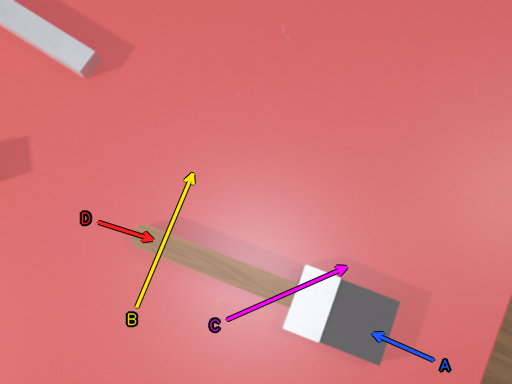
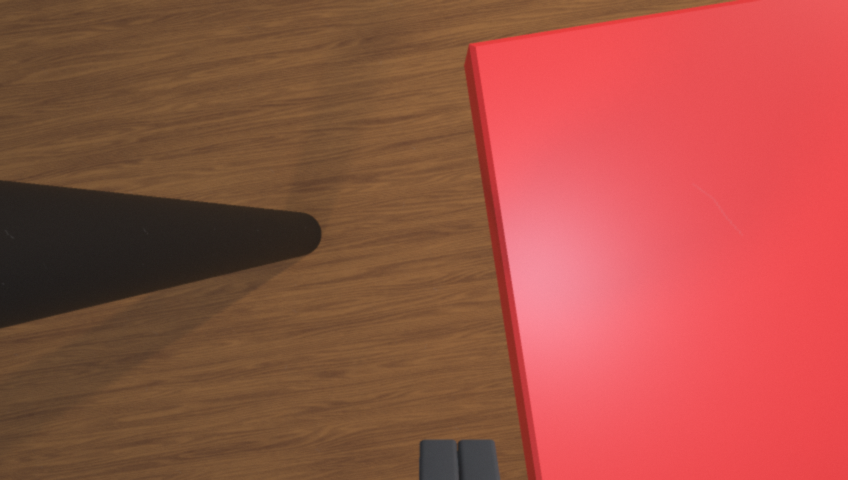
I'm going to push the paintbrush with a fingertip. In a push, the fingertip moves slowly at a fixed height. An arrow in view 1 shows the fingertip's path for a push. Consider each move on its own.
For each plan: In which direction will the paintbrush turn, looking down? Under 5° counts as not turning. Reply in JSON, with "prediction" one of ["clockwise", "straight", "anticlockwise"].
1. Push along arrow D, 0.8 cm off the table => {"prediction": "straight"}
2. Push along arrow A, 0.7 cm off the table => {"prediction": "straight"}
